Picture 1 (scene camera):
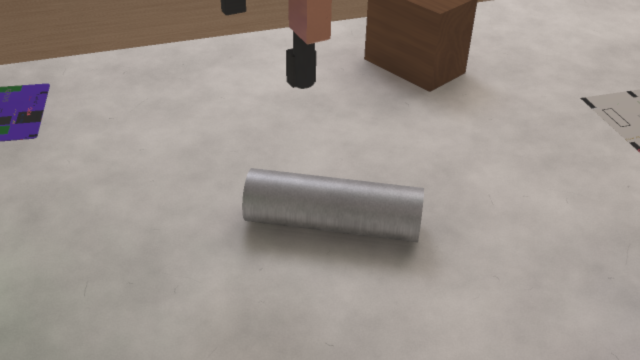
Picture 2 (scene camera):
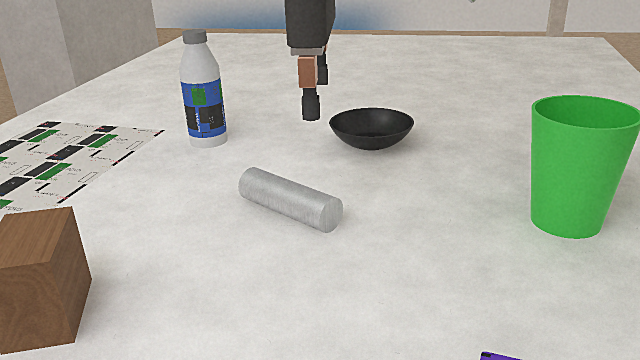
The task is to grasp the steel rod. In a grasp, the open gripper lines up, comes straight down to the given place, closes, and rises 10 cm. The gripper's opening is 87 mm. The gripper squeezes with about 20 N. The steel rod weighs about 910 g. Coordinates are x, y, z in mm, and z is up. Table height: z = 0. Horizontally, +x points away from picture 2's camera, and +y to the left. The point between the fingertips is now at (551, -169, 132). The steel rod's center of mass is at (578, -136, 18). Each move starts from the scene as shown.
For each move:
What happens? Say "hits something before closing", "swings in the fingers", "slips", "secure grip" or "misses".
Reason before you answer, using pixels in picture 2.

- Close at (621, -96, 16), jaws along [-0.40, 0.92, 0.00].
Open fingertips: (216, 190) and (292, 174)
Their height above the table: 16 mm
Way in: clear.
The fingers overlap it by 20 mm from their tips.
They meet a corner or a slope.
That's too steep for friction to hold.
Answer: slips

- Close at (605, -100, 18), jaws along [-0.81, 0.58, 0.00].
Open fingertips: (228, 203) and (282, 172)
Their height above the table: 18 mm
Way in: clear.
The fingers overlap it by 18 mm from their tips.
Width at the pads: 36 mm
Once gripped, the pads press on it about 5° from head-on.
Weight: about 910 g
Center of mass: (288, 198), 46 mm horizontally from the middle of where it's gripped
That's more twist than the pads can resist.
Answer: swings in the fingers
